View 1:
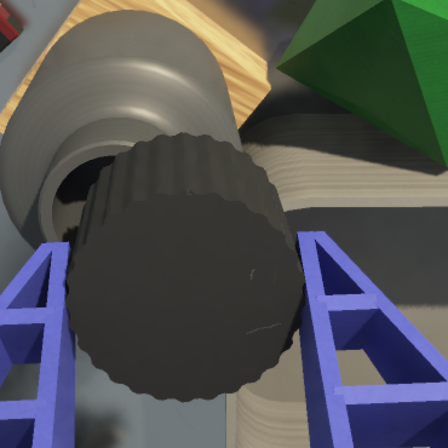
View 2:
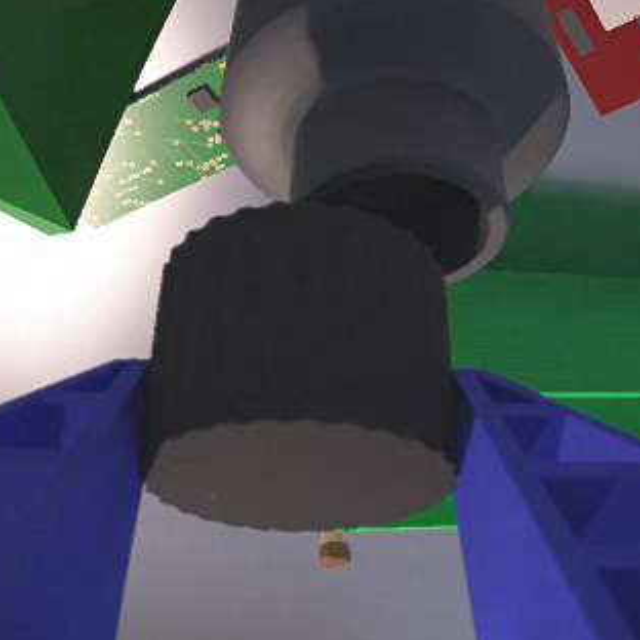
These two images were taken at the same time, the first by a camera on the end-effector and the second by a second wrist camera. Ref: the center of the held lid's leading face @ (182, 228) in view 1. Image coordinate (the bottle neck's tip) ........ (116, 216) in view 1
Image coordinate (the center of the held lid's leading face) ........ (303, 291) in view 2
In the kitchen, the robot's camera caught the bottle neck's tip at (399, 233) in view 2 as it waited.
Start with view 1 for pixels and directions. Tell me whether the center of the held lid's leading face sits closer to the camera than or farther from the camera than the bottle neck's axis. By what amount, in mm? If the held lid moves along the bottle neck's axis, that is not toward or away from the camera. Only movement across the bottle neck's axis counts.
2.2 mm closer
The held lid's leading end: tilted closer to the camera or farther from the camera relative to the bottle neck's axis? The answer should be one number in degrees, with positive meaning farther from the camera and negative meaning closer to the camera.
0
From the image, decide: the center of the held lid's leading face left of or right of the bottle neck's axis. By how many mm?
11.7 mm right
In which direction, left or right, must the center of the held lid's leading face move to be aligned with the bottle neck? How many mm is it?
11.7 mm left
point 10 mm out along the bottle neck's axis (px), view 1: (113, 240)
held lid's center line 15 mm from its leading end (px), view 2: (299, 403)
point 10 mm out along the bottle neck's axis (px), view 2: (401, 299)
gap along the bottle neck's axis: 8.7 mm
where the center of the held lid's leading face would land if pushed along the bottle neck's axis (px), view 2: (305, 234)
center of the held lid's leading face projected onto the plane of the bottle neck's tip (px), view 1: (181, 208)
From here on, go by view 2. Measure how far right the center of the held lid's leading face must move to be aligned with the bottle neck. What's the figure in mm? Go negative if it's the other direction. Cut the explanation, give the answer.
11.9
